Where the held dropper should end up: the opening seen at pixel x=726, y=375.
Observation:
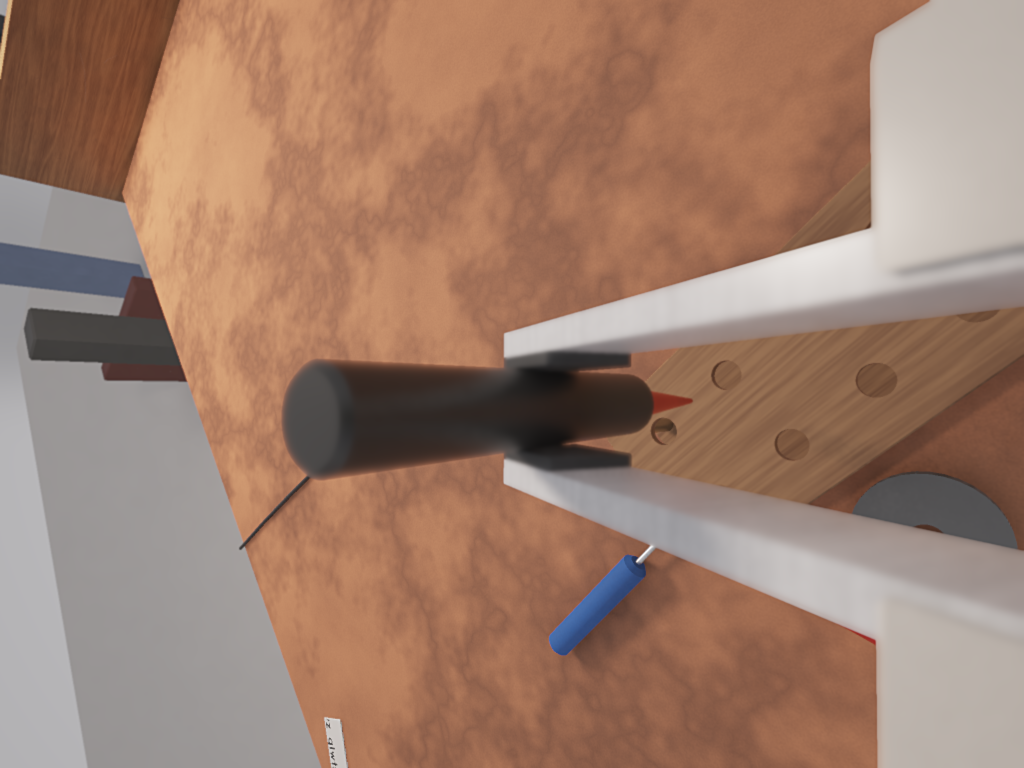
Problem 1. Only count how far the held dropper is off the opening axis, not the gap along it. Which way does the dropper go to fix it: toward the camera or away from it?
Toward the camera, 5.0 mm.

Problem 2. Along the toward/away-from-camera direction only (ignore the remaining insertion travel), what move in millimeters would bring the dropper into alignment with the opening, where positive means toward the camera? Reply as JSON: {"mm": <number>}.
{"mm": 5.0}

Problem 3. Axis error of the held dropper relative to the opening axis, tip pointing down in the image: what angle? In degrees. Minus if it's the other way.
0

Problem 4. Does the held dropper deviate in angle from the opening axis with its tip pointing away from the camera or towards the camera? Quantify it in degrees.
Away, 1 degree

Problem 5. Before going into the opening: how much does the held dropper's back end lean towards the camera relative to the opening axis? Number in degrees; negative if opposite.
1

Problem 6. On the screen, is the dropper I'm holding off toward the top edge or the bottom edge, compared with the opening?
bottom

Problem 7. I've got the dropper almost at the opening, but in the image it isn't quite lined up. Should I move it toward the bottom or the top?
top

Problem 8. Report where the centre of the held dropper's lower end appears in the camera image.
(690, 400)

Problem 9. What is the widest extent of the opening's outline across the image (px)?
30 px

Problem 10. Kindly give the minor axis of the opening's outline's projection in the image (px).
29 px

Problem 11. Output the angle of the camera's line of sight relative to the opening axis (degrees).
18 degrees

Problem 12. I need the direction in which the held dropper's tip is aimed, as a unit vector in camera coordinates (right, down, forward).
[0.61, 0.01, 0.79]

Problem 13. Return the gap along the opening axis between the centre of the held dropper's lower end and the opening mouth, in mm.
13.3 mm

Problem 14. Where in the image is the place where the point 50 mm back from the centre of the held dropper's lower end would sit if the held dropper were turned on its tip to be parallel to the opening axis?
(593, 404)
